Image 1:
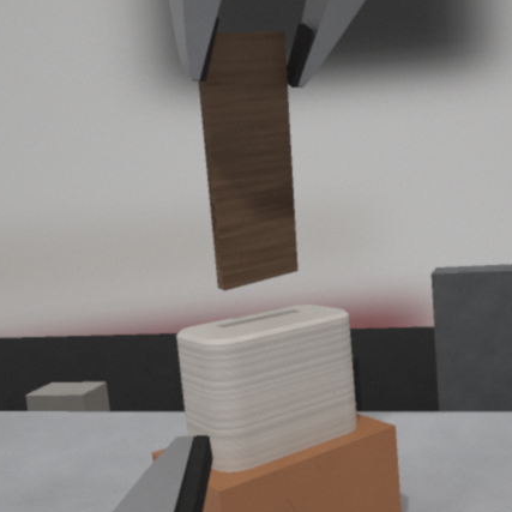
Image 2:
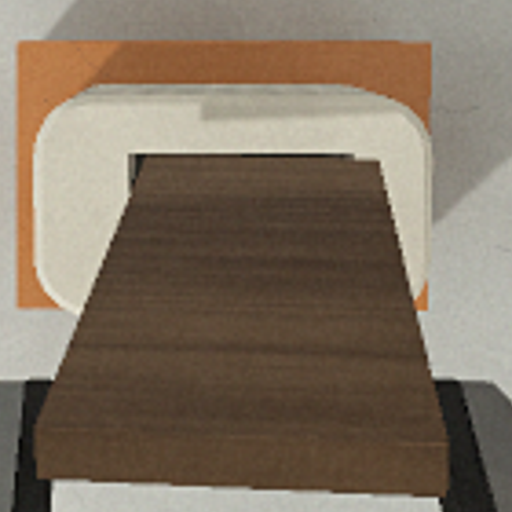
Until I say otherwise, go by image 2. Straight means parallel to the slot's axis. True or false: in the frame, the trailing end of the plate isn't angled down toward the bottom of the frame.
False
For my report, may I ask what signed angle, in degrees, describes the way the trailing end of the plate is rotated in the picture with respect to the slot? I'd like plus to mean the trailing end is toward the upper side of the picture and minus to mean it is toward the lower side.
-9°
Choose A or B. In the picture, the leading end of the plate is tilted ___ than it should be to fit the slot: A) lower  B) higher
B
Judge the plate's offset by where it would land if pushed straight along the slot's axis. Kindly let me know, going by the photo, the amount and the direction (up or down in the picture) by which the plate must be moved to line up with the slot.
Down, 1.5 mm
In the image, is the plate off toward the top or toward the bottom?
Top
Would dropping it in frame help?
Yes
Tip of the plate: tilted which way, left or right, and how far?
5° to the right
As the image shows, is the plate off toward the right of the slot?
Yes
